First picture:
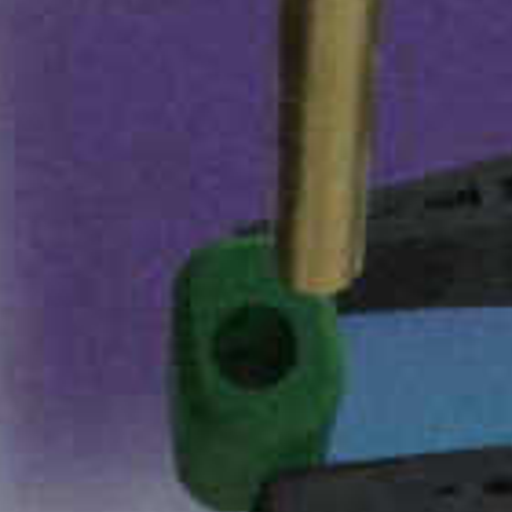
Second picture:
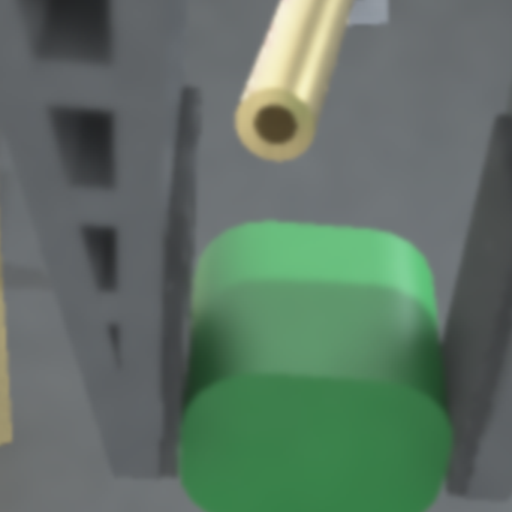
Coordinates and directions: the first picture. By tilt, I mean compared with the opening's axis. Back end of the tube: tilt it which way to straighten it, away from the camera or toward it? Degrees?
Toward the camera, 8°

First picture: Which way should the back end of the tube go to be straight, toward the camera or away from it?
Toward the camera, by 8°.

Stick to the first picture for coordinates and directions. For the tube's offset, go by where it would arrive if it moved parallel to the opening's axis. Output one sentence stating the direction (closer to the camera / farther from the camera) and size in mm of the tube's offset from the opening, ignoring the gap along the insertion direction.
The tube is 1 mm closer to the camera.

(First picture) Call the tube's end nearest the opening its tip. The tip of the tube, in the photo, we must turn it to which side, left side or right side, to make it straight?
left

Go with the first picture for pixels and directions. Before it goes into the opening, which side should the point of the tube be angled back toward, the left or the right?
It should be angled back toward the left.

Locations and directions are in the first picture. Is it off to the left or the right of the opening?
right

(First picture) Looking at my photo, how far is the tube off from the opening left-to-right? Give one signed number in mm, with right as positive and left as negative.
+5 mm

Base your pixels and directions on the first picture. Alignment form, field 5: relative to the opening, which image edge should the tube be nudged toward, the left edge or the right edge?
Left edge
